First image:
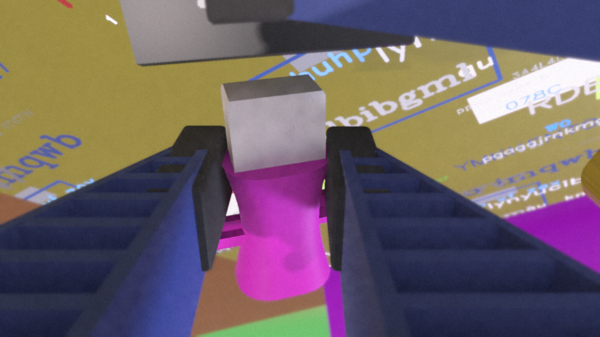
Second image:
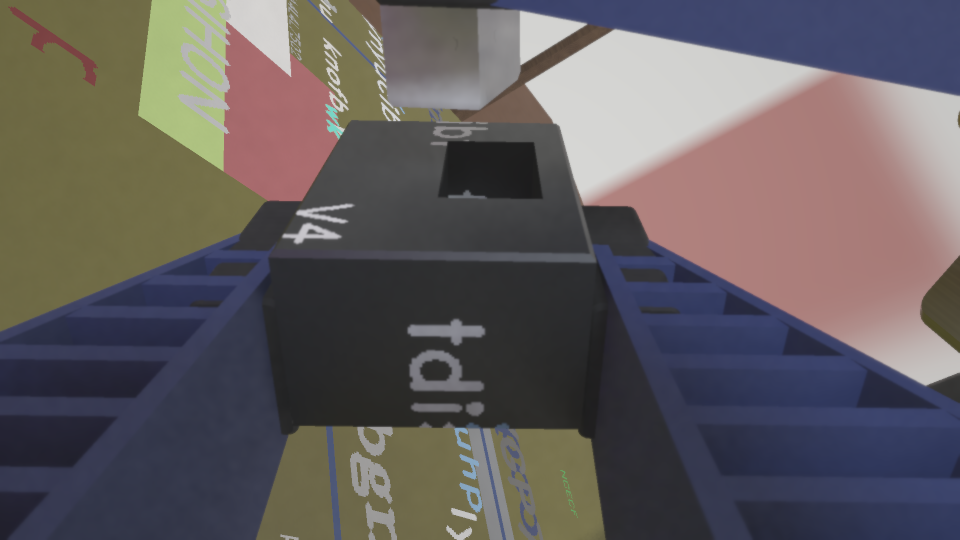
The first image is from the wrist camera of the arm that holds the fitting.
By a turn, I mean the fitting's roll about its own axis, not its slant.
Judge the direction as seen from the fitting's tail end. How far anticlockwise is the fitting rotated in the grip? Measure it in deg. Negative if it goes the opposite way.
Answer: -15

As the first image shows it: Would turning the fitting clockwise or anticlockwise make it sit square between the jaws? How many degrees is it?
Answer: 15° clockwise

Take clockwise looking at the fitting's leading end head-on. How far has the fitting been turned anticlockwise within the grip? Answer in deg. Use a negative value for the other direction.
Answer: 15

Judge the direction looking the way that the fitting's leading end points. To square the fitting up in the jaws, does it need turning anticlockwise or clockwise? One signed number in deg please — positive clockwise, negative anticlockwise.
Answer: -15
